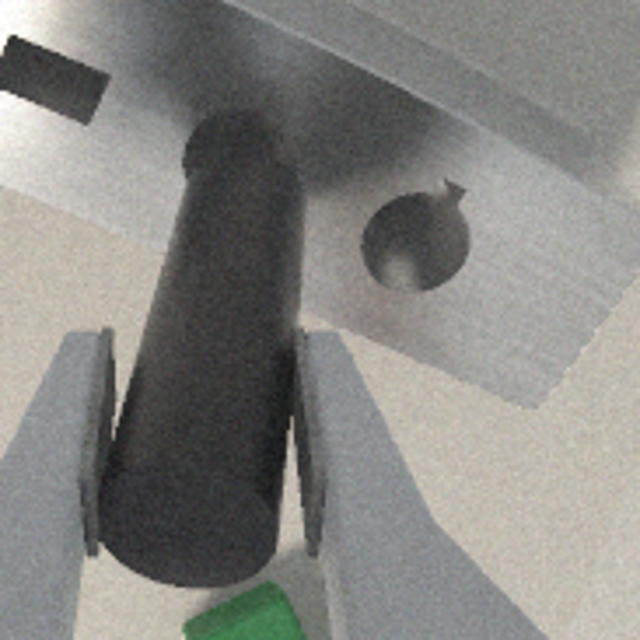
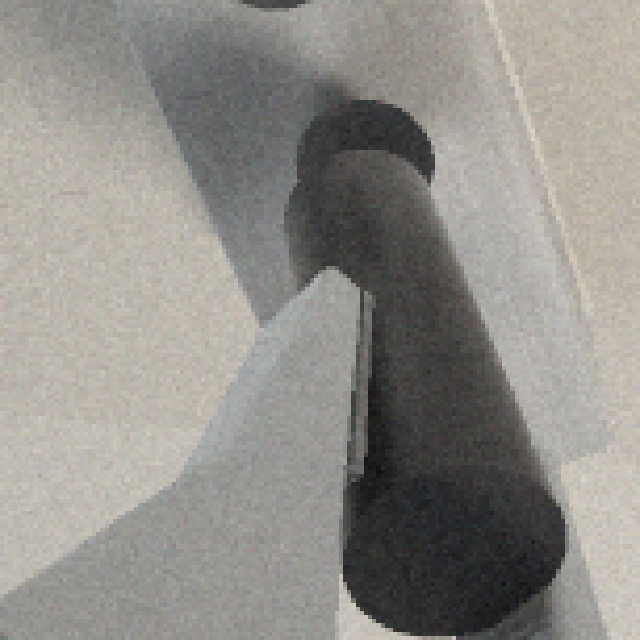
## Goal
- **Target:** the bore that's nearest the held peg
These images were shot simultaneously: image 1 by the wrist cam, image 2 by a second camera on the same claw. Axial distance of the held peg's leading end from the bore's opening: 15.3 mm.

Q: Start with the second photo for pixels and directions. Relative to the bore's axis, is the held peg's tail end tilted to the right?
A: Yes
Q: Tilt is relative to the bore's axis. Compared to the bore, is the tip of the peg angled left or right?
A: Left.
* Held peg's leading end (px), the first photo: (244, 207)
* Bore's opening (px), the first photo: (240, 163)
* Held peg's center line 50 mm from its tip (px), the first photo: (193, 485)
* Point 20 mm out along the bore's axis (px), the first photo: (246, 223)
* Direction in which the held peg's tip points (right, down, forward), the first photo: [0.13, -0.63, 0.77]
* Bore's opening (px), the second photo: (365, 164)
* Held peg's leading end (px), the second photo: (359, 217)
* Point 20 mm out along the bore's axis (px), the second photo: (358, 236)
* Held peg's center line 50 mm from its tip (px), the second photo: (442, 508)
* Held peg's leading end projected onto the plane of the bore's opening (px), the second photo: (364, 164)
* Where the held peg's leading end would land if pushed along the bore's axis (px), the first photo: (240, 162)
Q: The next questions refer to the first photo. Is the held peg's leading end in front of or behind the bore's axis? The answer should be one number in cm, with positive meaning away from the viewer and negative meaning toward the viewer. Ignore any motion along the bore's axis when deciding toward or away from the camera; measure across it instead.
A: 0.00
